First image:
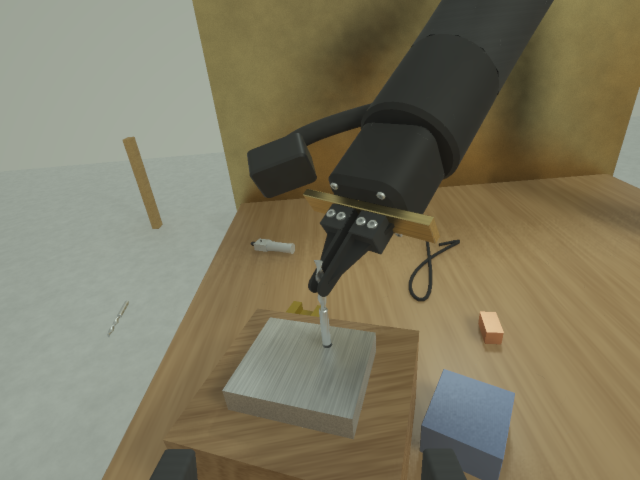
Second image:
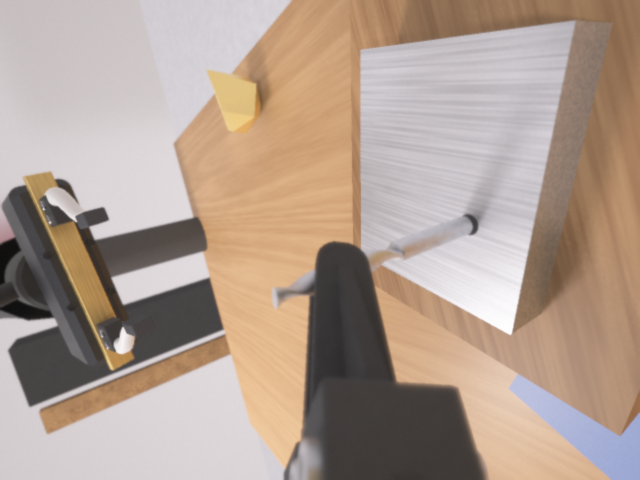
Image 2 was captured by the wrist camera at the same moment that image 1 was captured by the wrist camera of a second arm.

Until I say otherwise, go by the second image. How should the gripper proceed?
It's lined up and straight, so push it straight in.
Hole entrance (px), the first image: (327, 344)
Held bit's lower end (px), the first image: (326, 343)
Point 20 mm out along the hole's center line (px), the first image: (324, 320)
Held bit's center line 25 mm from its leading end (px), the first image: (323, 312)
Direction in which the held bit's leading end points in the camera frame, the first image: [0.09, 0.88, 0.48]
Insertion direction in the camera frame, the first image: [0.09, 0.87, 0.48]
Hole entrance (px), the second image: (468, 224)
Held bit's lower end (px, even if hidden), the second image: (465, 225)
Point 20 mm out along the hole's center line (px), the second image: (420, 243)
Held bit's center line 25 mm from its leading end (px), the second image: (402, 249)
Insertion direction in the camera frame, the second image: [0.83, -0.26, 0.49]
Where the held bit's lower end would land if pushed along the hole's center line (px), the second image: (468, 224)
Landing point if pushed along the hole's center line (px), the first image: (327, 344)
